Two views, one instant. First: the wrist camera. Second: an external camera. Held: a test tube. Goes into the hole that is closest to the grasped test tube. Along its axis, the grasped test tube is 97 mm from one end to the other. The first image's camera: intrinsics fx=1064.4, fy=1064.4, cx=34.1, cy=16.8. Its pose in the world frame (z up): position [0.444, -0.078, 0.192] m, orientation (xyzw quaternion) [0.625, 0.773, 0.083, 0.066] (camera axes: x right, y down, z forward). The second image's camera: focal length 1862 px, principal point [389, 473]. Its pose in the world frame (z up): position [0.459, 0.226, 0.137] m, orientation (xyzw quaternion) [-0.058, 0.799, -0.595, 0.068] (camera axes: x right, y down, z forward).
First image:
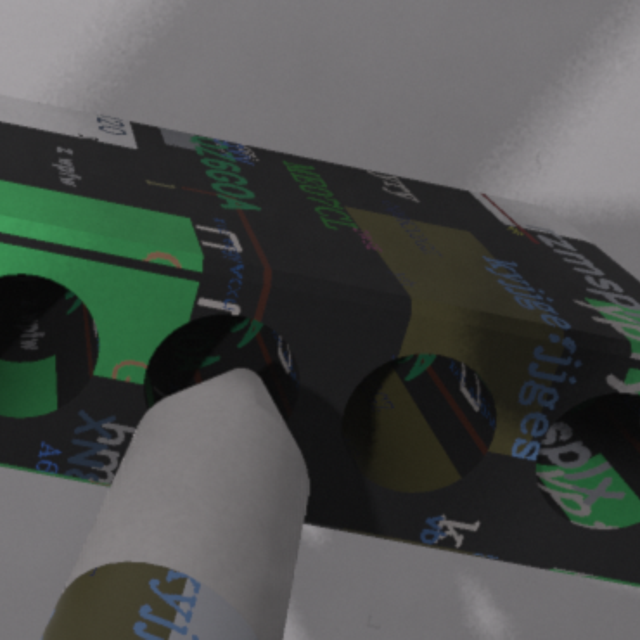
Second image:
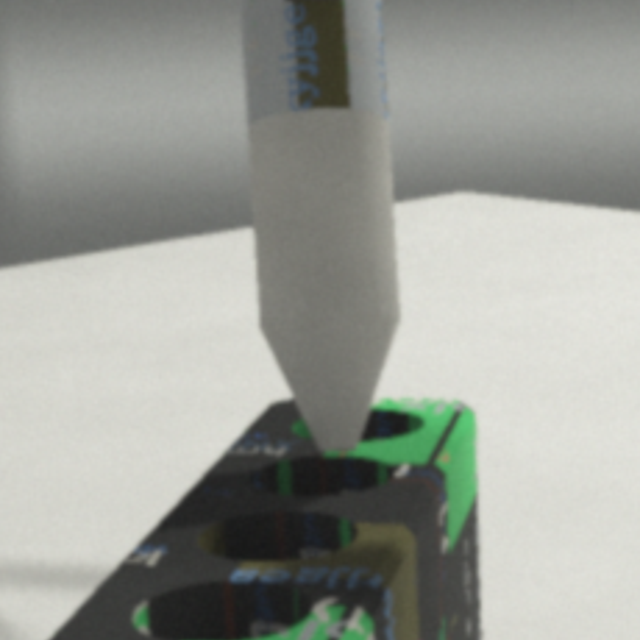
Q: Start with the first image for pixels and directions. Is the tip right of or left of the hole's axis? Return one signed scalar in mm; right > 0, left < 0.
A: 2.9
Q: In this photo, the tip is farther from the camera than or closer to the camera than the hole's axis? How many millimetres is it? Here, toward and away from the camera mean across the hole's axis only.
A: 1.6 mm closer
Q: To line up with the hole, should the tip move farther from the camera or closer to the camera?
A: Farther
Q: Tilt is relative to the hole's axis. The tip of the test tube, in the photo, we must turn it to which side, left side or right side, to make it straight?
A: left
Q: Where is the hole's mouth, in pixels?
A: [221, 385]
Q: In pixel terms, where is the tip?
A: [244, 386]
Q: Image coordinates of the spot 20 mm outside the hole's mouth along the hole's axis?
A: [250, 476]
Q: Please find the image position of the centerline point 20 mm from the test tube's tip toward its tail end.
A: [216, 476]
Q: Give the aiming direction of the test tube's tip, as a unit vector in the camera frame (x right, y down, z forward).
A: [0.34, -0.21, 0.91]
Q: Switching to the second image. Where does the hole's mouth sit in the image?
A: [322, 474]
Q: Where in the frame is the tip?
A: [338, 451]
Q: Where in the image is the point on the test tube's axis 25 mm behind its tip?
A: [327, 283]
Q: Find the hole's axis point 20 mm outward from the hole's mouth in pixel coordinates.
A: [315, 344]
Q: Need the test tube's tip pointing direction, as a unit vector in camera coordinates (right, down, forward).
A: [0.06, 1.00, -0.07]
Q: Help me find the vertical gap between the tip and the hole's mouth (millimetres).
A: 4.2
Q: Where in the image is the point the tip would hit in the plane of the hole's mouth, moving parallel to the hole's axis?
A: [339, 478]
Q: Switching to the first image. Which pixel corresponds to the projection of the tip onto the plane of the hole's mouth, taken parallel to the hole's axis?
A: [238, 369]
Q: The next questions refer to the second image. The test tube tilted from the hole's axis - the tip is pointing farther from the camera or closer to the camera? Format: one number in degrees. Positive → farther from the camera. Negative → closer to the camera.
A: -20
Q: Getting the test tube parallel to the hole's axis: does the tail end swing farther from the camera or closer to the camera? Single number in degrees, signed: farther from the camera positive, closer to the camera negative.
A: -20
